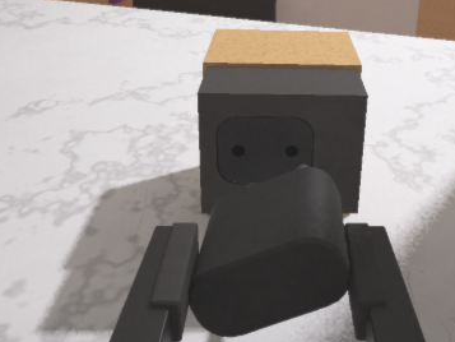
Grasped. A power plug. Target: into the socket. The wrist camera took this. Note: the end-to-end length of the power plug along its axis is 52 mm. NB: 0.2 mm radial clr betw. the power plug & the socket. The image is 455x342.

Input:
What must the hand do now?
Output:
Swing the power plug's back end 2.7° right and 3.8° to the far side, pivoting on its tip. Roll it 24.4° clockwise, as seen from its back end. Move the power plug 4.8 mm left and 5.5 mm to the near side. Then slide it straight in.
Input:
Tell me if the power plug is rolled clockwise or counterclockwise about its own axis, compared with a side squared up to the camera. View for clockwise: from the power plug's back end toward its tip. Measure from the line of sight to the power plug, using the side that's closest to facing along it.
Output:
counterclockwise
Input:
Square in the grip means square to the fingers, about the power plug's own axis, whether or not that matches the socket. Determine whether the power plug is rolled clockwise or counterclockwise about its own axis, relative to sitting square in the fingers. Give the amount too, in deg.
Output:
24.3° counterclockwise
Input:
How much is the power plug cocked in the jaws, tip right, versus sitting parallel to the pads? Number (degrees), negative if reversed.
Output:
+2.7
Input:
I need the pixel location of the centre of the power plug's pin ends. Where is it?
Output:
(278, 178)
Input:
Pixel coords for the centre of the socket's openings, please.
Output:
(265, 151)
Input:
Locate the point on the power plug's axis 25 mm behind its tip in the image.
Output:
(274, 222)
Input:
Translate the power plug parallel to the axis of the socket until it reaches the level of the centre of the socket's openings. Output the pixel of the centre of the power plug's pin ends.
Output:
(278, 164)
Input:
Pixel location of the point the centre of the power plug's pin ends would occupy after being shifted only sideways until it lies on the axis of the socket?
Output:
(264, 164)
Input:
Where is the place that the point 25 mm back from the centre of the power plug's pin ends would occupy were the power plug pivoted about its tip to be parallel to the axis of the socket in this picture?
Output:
(278, 227)
